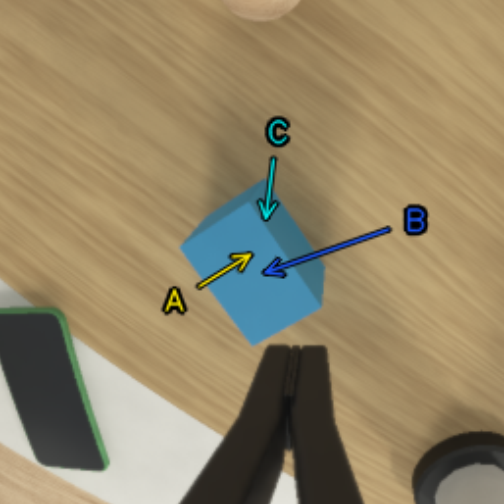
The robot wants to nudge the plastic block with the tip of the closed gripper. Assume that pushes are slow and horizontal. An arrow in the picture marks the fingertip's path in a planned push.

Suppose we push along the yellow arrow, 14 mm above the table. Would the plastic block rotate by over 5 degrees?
No
